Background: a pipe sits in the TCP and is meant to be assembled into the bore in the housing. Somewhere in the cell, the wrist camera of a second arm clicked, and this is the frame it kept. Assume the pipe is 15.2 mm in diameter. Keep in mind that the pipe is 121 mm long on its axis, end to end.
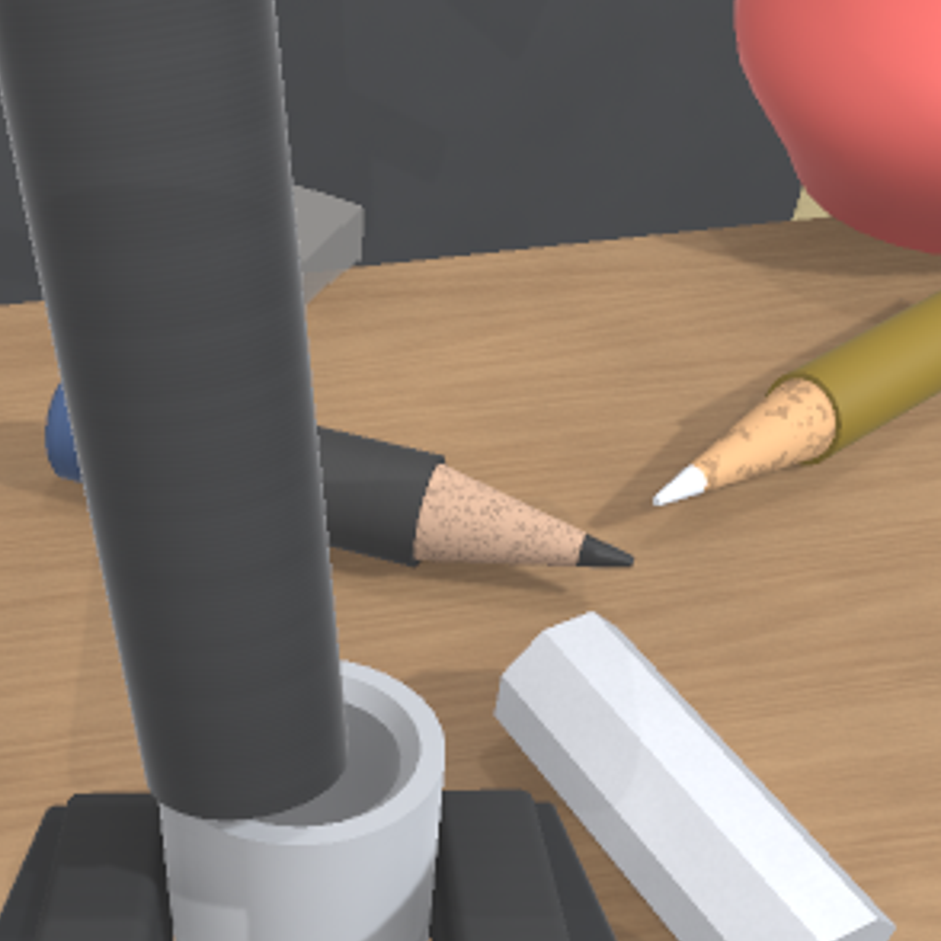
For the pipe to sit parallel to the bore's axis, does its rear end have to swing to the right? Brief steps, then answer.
Leading end at [246, 761]
30 mm back along its center line: [181, 340]
If it were straight, that would be at [229, 365]
The difference has a component of 49.2 px to the left
At about 16.92 px/mm, that's 49.2 / 16.92 = 2.9 mm
Its rear end leans asin(2.9 / 30) = 6° that way, so its leading end points to the right
=> yes
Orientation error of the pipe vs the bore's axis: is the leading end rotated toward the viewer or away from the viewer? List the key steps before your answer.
If it were straight, the pipe would be seen about 50° from end-on
It's seen about 58° from end-on
Its rear end leans 58 - 50 = 8° away from the viewer, so its leading end points toward the viewer
=> toward
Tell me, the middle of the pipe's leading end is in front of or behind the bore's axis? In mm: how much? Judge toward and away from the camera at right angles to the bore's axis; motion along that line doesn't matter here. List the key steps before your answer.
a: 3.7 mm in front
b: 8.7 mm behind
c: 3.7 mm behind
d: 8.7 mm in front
Leading end at [246, 761], bore at [299, 743]
Gap along the axis ≈ 1.5 mm
Pushed straight in, it lands at [247, 776]
Its miss has a component of 31.5 px toward the viewer
Scale that way ≈ 8.61 px/mm
Offset = 31.5 / 8.61 = 3.7 mm
=> a
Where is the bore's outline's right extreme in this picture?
[401, 741]
